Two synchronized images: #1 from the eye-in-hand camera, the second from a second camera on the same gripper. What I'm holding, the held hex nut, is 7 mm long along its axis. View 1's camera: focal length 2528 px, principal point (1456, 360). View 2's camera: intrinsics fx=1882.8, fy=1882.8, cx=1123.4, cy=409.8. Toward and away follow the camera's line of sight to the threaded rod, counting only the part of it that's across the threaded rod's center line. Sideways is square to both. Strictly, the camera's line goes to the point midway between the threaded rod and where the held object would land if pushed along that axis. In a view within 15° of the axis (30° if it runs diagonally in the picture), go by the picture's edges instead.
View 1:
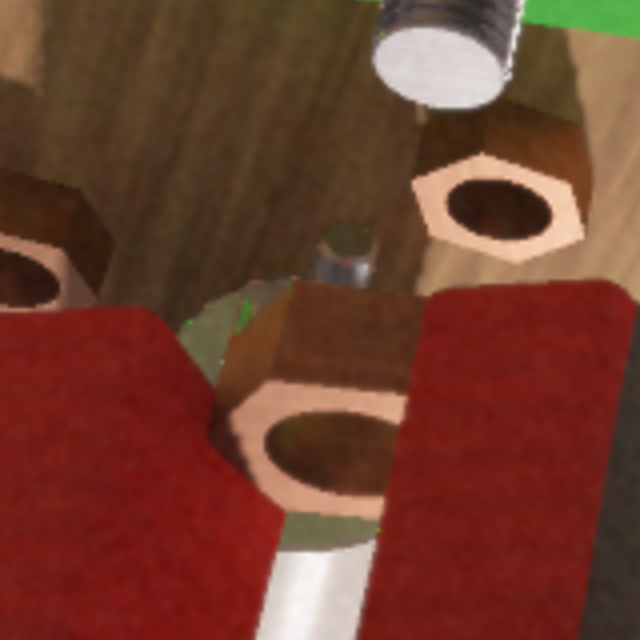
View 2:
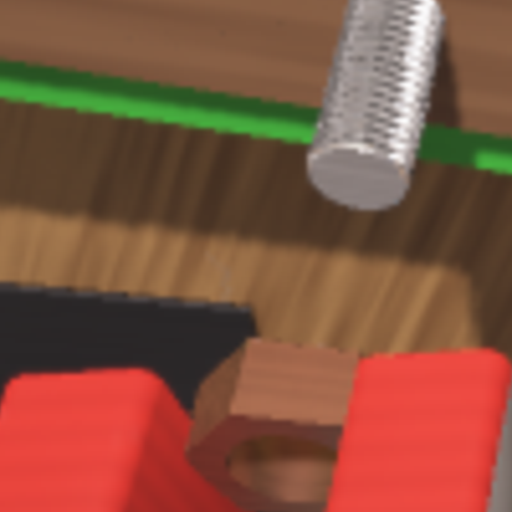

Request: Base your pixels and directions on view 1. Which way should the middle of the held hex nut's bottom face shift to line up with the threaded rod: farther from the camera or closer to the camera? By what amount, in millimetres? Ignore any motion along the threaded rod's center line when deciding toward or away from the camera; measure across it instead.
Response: farther, 0.1 mm
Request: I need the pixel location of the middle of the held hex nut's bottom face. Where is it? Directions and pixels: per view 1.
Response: (374, 352)
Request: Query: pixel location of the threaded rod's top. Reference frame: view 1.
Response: (439, 69)
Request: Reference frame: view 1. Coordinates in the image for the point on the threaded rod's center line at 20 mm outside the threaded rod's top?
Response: (378, 337)
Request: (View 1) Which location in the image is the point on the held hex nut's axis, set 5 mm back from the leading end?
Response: (357, 427)
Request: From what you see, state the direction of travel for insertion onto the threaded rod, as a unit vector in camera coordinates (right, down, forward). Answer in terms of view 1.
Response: [-0.06, -0.82, 0.57]
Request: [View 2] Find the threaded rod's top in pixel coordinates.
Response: (358, 179)
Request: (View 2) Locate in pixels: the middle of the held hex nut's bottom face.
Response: (309, 393)
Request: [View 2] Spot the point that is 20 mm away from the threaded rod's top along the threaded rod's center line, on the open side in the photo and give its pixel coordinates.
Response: (311, 380)
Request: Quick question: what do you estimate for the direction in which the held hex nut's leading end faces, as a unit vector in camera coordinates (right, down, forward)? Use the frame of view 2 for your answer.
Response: [-0.06, -0.82, 0.57]
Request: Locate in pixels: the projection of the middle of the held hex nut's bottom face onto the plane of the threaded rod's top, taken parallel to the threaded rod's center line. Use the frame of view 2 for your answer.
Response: (358, 180)
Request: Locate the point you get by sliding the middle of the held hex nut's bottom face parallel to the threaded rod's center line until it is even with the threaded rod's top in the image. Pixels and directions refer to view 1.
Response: (438, 68)
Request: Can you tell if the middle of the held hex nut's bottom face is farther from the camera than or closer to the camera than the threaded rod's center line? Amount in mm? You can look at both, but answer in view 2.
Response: farther, 0.1 mm
